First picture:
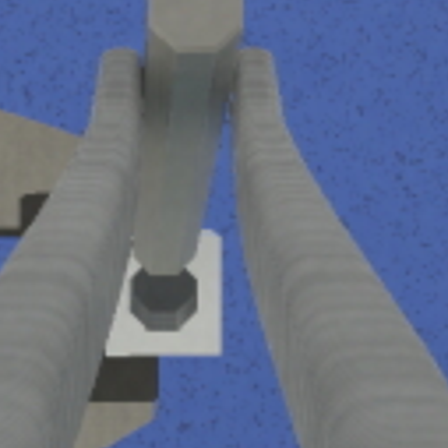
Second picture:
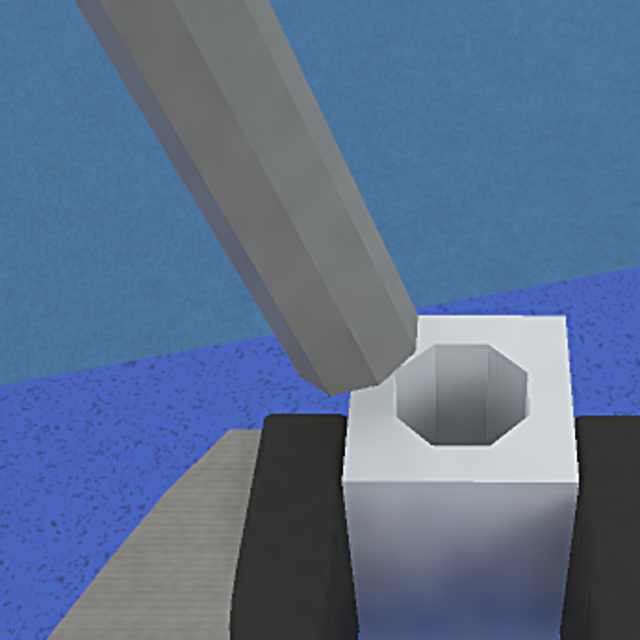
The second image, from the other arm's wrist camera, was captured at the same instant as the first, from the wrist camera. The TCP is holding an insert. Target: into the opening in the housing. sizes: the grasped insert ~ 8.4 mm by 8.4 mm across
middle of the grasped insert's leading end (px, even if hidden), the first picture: x=164, y=245
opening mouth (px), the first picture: x=163, y=295
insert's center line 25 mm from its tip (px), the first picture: x=172, y=186
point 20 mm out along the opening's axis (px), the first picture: x=163, y=307
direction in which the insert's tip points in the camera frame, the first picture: [-0.05, 0.48, 0.88]
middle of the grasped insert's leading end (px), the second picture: x=361, y=350
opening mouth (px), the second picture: x=461, y=392
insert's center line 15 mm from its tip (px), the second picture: x=271, y=180
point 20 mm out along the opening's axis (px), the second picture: x=462, y=169
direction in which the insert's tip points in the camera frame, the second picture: [0.30, 0.69, 0.66]
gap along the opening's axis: 4.3 mm
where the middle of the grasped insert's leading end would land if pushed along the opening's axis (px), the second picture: x=365, y=391
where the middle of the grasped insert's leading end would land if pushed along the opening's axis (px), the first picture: x=164, y=244
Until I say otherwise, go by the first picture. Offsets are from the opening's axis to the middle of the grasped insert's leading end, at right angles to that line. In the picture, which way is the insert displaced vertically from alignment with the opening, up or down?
Up
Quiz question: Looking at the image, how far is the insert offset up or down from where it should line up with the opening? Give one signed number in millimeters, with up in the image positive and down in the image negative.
+6.9 mm
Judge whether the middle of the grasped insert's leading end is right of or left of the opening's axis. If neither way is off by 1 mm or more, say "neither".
neither
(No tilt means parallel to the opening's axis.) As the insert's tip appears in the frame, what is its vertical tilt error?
Tip tilted down
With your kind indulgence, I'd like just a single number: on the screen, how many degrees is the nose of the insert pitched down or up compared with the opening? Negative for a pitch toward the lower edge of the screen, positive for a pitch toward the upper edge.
-18°
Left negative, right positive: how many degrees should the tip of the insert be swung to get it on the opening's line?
2°
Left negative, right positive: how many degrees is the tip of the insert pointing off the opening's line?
-2°
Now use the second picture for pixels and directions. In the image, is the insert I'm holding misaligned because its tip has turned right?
Yes
